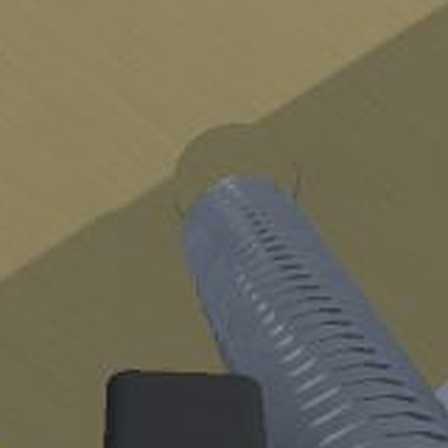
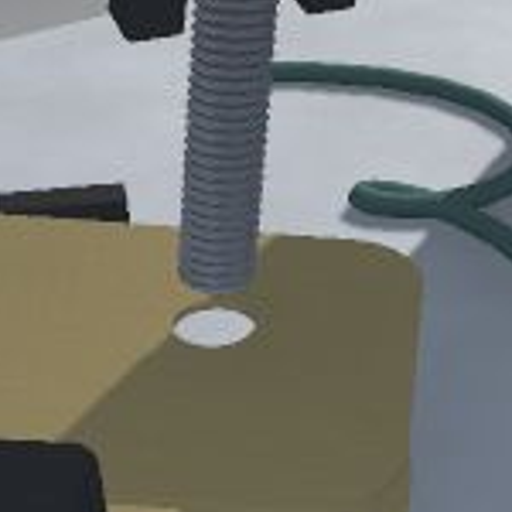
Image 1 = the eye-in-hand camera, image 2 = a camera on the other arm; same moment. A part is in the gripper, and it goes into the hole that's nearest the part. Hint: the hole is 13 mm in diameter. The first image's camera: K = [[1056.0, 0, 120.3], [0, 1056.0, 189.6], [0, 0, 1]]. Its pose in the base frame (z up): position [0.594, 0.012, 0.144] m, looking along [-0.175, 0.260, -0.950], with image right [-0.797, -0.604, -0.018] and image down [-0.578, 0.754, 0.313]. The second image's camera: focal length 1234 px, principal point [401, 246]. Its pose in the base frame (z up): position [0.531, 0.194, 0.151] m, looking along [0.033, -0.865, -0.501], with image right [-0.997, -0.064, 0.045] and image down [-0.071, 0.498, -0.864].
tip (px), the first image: [241, 233]
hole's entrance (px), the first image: [235, 184]
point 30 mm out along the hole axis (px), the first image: [269, 307]
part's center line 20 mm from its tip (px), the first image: [290, 326]
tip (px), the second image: [216, 276]
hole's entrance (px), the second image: [214, 322]
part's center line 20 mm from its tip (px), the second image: [224, 157]
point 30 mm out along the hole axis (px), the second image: [208, 151]
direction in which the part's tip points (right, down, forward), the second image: [-0.13, 0.88, 0.45]
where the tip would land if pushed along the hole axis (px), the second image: [218, 328]
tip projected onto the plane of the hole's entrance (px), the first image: [232, 200]

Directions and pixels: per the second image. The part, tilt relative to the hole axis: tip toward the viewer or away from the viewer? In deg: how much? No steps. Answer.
2° toward

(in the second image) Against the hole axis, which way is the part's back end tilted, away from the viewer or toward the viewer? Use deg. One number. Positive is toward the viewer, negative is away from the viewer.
-2

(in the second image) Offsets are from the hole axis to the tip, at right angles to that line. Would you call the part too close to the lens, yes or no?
Yes

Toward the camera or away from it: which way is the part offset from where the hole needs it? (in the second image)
Toward

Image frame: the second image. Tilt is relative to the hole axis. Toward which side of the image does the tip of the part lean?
Left

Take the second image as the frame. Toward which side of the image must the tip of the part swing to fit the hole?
Right

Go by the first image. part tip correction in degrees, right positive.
5
